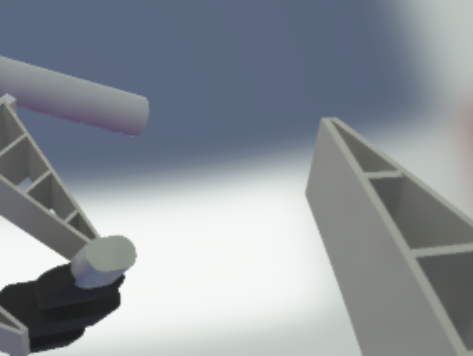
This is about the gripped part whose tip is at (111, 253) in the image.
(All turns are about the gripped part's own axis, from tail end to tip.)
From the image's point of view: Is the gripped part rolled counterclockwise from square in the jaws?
No

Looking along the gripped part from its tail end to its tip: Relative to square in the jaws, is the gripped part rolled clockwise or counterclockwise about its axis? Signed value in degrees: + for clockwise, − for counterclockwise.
-32

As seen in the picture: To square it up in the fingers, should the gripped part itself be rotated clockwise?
No

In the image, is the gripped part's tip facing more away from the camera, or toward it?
Toward

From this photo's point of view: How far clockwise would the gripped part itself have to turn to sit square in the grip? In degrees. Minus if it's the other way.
-32
